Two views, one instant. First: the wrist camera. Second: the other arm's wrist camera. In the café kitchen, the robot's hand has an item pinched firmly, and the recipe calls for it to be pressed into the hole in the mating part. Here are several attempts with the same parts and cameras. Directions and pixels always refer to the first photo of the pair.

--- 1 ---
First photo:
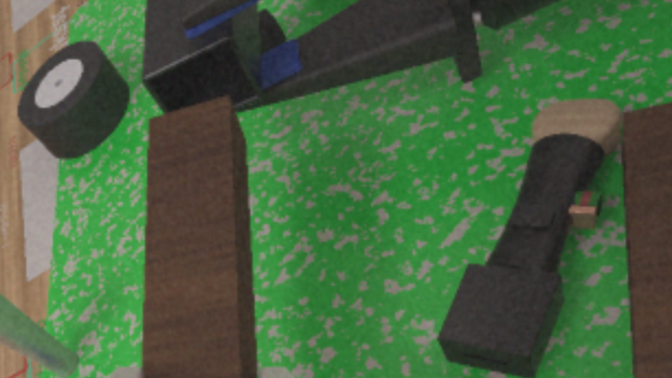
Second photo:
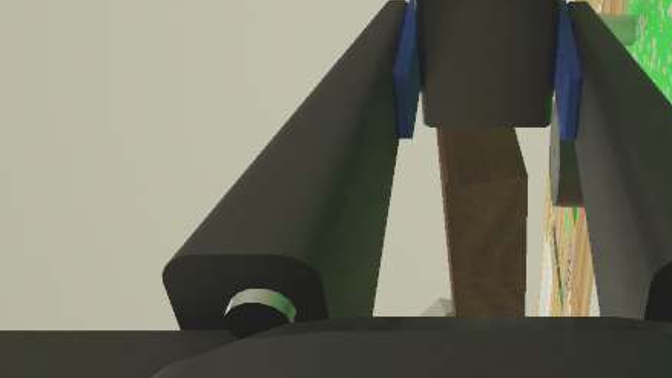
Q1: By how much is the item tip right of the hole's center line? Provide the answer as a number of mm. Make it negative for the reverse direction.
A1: -1.3
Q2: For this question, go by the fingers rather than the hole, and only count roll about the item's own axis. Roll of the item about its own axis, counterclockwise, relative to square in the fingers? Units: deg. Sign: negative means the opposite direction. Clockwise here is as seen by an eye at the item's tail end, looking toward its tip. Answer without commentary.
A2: 19.0
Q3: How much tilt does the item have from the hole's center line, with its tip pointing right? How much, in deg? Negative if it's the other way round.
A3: -0.6

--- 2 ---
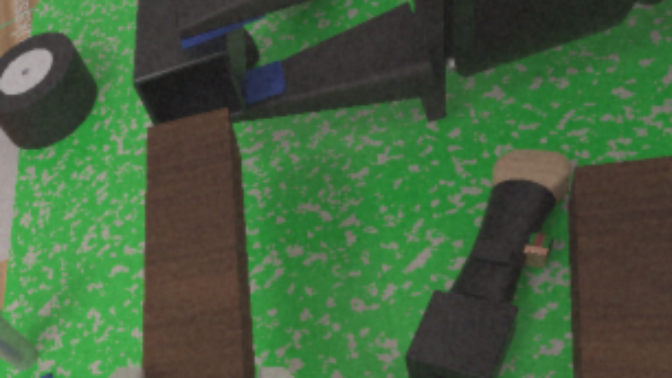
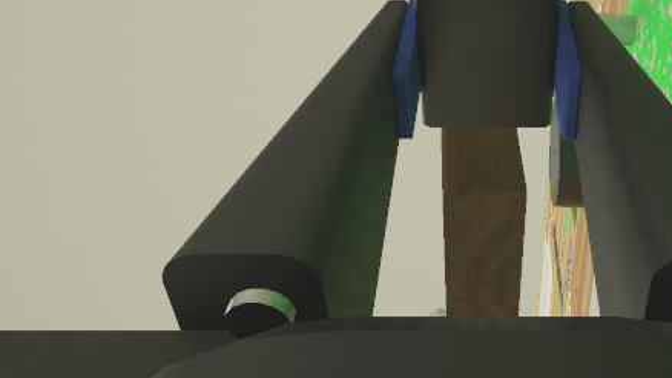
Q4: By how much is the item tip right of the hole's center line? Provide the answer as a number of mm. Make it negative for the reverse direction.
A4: 1.0
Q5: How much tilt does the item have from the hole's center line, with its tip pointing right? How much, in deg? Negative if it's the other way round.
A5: -1.0

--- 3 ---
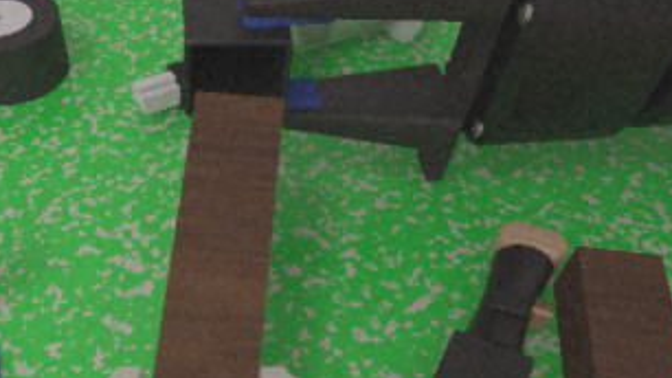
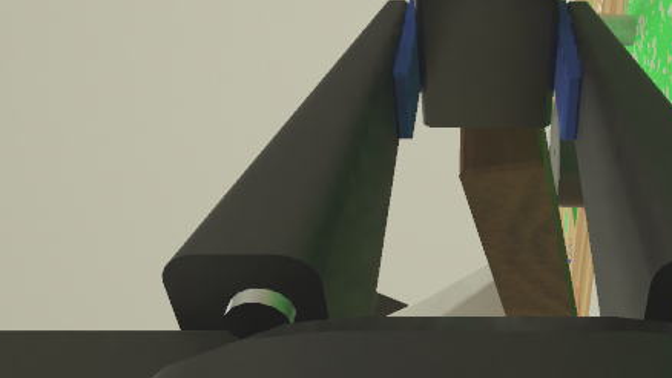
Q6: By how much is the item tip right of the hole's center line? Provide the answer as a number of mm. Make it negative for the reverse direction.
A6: 0.3
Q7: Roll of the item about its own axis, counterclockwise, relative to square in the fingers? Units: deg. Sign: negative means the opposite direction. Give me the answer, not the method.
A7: 0.6
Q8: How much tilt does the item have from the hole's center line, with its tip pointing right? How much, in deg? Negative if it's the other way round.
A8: 7.5

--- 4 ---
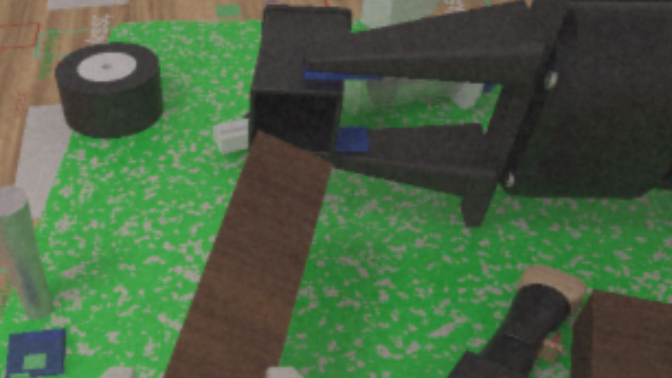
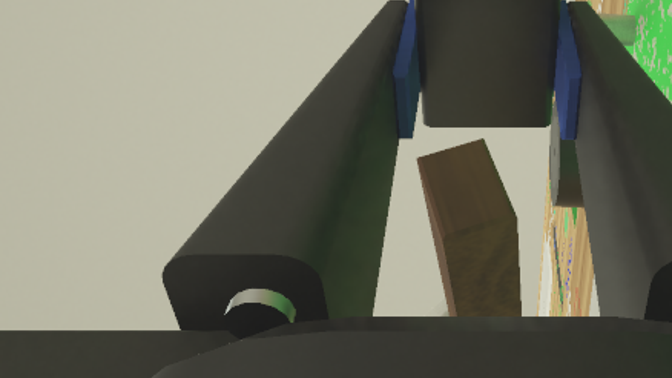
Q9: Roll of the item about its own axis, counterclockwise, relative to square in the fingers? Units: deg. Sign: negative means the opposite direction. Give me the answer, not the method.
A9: -15.9
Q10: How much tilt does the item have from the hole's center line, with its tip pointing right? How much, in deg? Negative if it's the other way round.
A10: 6.8

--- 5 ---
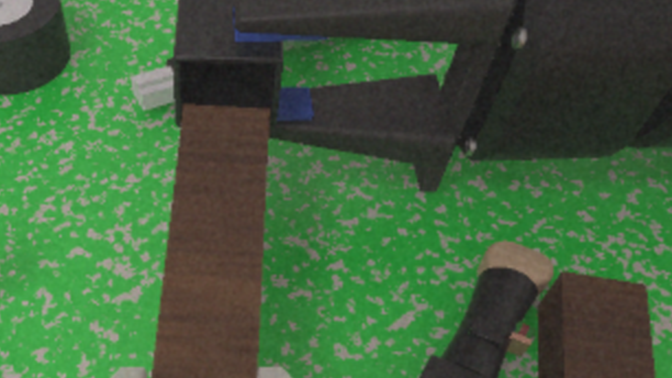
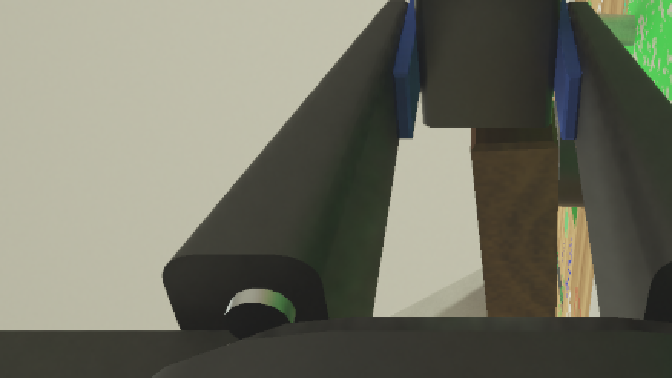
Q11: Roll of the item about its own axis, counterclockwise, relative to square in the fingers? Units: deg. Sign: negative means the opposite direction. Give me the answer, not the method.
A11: 0.2
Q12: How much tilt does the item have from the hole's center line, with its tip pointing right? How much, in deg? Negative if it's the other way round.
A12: 2.0
